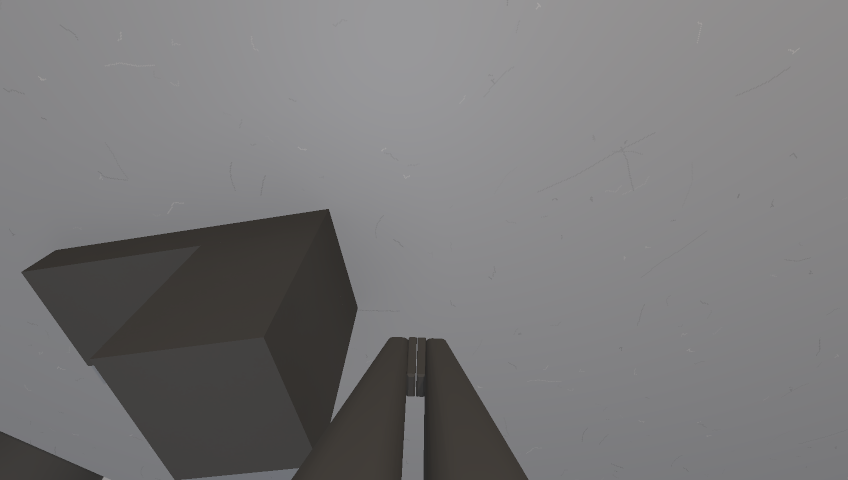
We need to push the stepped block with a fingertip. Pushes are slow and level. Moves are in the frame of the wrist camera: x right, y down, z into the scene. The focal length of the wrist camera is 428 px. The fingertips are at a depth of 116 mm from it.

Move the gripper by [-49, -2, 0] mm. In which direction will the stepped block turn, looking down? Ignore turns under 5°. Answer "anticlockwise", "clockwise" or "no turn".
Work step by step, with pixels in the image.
The push goes from [417, 347] to [238, 341].
In the image, it goes mostly left.
The center of mass is at [228, 317]. Projected to the push's height, it's at [192, 372].
The push's line passes above the center of mass.
Pushing left, above the center of mass, turns it counterclockwise.
Answer: anticlockwise

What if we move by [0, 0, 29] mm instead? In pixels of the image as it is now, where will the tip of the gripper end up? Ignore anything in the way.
[418, 325]

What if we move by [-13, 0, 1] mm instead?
[368, 346]
